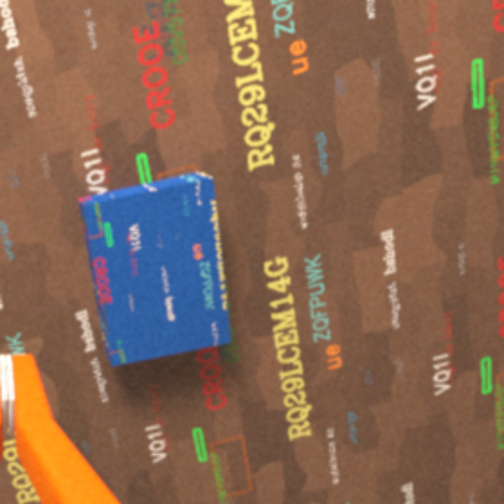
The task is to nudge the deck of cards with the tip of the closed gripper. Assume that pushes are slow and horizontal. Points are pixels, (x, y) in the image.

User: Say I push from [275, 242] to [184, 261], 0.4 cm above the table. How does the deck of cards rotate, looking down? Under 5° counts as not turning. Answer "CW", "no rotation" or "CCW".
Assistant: no rotation
